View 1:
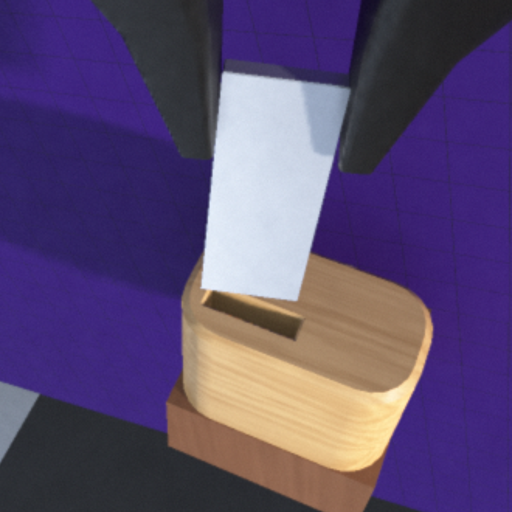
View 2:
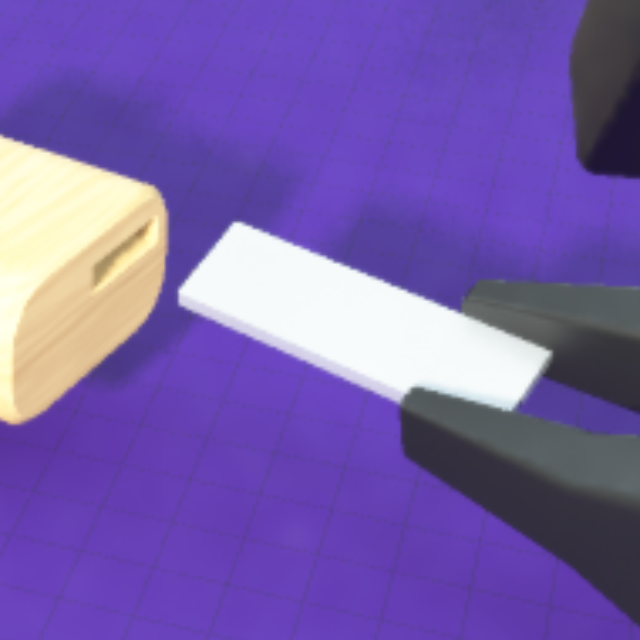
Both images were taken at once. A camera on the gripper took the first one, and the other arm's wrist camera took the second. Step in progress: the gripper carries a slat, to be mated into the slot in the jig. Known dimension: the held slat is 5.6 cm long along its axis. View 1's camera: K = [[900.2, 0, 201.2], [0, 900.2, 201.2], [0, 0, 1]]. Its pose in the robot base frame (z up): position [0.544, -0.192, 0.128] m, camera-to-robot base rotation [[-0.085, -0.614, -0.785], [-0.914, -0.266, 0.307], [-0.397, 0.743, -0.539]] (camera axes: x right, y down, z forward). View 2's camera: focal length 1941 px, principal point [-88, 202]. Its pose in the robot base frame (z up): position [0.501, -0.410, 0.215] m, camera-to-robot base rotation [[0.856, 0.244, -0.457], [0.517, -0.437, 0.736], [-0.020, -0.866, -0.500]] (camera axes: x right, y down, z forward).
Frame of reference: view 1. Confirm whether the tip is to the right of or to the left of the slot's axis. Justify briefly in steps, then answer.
Tip at [249, 288], slot at [252, 310]
Gap along the axis ≈ 15.6 mm
Pushed straight in, it lands at [245, 326]
Its miss has a component of 5.2 px to the left
Scale that way ≈ 4.86 px/mm
Offset = 5.2 / 4.86 = 1.1 mm
Answer: left

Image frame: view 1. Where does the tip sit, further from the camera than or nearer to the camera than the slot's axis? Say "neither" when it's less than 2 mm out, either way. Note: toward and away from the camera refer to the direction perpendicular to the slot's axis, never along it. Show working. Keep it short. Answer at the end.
View 1: tip at [249, 288], slot at [252, 310]
View 2: tip at [206, 262], slot at [125, 254]
Let g be the gap along the axis, d the offset away from view 1's camera, and s the offset to the right in view 1
s ≈ -1.1 mm
In view 1 it looks 4.1 mm out along the axis: 0.49 g + 0.87 d + 0.01 s = 4.1
In view 2 it looks 13.0 mm out along the axis: 0.9 g + 0.34 d - 0.27 s = 13.0
Solving: g = 15.7 mm, d = -4.1 mm
Answer: nearer

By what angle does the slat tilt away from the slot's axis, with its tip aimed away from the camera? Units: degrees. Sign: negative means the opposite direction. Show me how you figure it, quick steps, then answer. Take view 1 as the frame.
Tip at [249, 288]
50 mm back along its center line: [282, 101]
If it were straight, that would be at [267, 115]
The difference has a component of 15.6 px further from the camera
At about 5.1 px/mm, that's 15.6 / 5.1 = 3.1 mm
Its rear end leans asin(3.1 / 50) = 4° that way, so its tip points nearer to the camera
Answer: -4

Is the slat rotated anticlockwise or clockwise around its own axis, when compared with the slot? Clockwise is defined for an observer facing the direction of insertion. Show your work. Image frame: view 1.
Across its tip, its midline runs from [202, 282] to [297, 294]
Matched to the slot, that would run from [205, 271] to [294, 305]
So it's rolled about 16° anticlockwise
Answer: anticlockwise
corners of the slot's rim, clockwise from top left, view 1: [212, 284], [302, 318], [294, 338], [203, 303]
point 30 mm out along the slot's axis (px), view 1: [261, 230]
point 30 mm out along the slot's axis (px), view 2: [283, 309]
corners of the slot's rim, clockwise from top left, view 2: [94, 267], [156, 217], [155, 241], [93, 292]
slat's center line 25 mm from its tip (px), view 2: [342, 320]
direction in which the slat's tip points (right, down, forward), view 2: [-0.79, -0.35, 0.51]
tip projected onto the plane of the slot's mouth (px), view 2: [126, 234]

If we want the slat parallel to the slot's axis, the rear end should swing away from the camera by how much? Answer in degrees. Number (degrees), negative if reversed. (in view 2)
-1

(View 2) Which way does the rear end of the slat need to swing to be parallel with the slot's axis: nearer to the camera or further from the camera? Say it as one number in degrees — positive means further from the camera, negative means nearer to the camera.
-1

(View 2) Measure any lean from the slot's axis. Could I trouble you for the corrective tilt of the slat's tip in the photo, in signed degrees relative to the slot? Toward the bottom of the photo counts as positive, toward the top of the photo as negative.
+4°

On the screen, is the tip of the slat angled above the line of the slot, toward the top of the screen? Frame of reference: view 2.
Yes
